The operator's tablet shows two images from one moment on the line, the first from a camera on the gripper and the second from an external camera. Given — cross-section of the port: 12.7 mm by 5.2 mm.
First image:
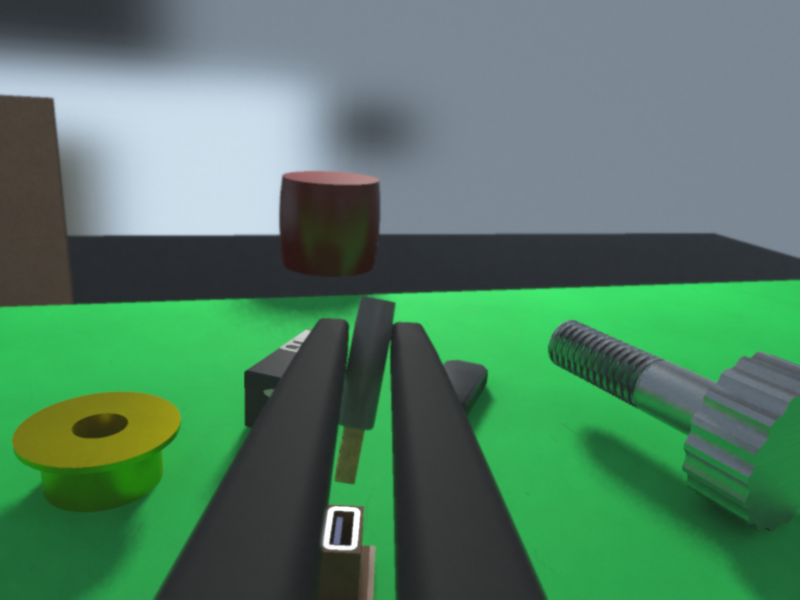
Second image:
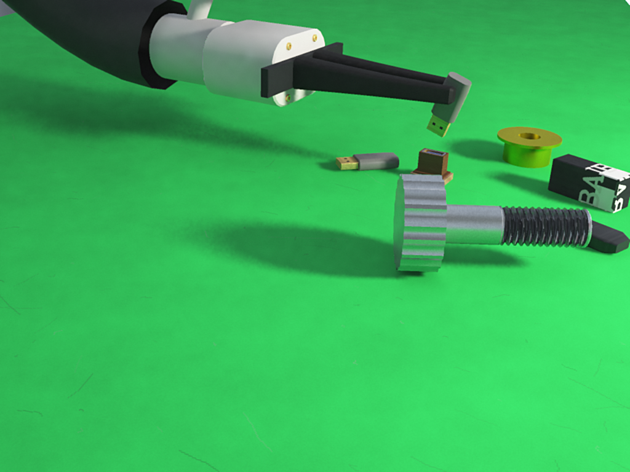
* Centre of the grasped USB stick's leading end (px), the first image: (344, 476)
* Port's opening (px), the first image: (342, 527)
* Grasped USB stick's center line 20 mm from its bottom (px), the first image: (361, 388)
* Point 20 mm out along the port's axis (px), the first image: (345, 451)
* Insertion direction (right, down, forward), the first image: [-0.06, 0.95, 0.31]
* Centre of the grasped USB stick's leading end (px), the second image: (435, 131)
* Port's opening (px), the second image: (433, 152)
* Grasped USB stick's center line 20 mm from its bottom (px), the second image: (447, 105)
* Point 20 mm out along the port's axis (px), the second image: (437, 122)
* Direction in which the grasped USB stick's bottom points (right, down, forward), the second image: [-0.26, 0.71, 0.65]
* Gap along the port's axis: 13.6 mm
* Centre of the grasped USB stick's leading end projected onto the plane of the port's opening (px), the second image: (433, 152)
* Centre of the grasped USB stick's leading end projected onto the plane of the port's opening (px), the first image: (342, 528)
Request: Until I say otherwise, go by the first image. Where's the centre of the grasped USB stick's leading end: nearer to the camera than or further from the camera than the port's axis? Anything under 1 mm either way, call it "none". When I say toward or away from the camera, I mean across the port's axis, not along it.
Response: none
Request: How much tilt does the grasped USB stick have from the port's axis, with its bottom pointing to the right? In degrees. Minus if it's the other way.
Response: -8.3
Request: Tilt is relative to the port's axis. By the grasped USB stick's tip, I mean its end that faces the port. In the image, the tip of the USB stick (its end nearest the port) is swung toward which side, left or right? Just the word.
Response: left
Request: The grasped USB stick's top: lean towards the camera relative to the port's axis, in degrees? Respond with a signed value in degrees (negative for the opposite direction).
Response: -20.1
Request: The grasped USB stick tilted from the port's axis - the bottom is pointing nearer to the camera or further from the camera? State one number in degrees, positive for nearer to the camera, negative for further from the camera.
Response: 20.1
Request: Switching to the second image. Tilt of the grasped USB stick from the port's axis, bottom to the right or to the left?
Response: Left
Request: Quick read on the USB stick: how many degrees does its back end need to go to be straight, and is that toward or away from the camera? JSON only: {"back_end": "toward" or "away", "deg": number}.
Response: {"back_end": "away", "deg": 14.5}
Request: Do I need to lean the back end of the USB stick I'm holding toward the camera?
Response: No.
